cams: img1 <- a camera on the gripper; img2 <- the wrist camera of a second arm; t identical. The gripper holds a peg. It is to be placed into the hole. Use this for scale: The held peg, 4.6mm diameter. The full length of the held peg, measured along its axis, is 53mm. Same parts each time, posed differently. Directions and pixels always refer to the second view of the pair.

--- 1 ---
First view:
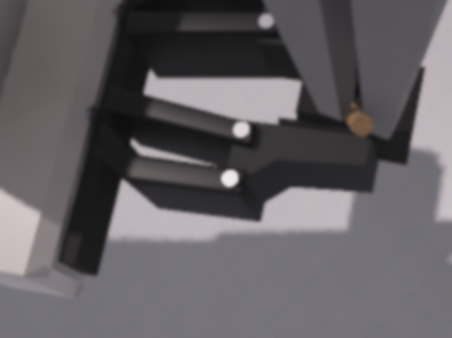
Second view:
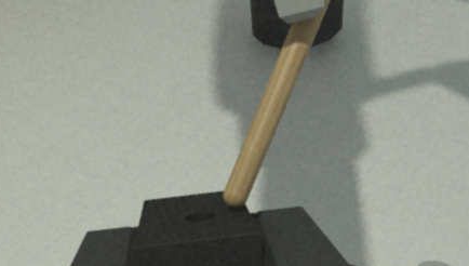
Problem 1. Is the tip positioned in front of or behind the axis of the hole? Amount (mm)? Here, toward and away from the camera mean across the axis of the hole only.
0.0 mm
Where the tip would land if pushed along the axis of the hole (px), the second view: (231, 213)

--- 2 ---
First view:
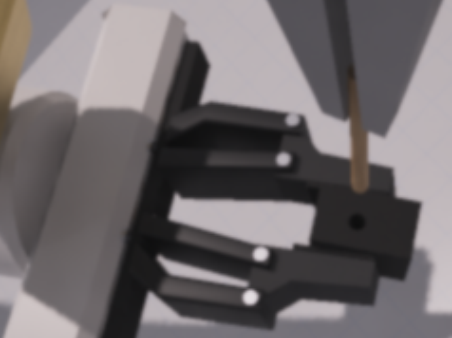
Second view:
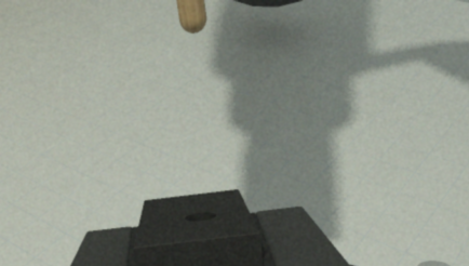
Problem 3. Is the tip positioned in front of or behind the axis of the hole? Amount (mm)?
Behind, 0.4 mm
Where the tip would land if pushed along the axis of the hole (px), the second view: (214, 214)
